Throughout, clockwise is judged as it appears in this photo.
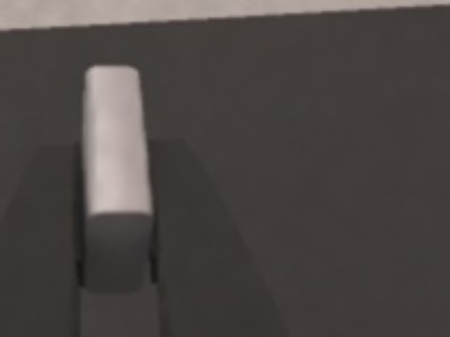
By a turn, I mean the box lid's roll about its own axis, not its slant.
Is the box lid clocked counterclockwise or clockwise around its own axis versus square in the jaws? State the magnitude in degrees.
clockwise, 5 deg

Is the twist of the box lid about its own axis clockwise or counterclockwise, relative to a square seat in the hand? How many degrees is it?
clockwise, 5 deg
